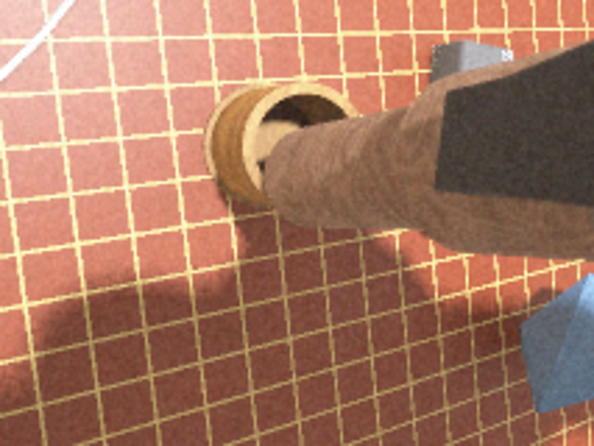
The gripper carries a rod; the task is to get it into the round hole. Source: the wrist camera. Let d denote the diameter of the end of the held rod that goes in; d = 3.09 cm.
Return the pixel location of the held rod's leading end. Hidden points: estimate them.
(309, 177)
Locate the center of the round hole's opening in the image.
(307, 146)
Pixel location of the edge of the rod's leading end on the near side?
(268, 174)
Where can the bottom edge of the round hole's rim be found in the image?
(303, 199)
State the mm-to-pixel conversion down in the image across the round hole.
3.2
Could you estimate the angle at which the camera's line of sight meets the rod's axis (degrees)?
25
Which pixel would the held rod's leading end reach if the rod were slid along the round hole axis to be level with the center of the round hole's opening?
(308, 177)
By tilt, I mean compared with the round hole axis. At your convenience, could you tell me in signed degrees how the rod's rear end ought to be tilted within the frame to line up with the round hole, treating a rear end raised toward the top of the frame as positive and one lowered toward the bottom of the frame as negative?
-5°
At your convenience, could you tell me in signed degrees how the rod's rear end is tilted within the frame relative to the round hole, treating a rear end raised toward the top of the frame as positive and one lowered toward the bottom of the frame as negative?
+5°
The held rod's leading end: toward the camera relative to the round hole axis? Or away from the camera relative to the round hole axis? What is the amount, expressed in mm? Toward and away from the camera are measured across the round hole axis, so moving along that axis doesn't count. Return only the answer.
1 mm away
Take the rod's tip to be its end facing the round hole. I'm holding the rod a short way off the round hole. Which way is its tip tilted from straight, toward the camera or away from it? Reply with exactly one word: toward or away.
toward
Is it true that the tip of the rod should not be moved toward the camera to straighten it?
Yes
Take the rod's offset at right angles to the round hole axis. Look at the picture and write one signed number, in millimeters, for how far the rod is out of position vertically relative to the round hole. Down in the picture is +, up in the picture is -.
+9 mm
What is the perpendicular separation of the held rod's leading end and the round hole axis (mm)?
9
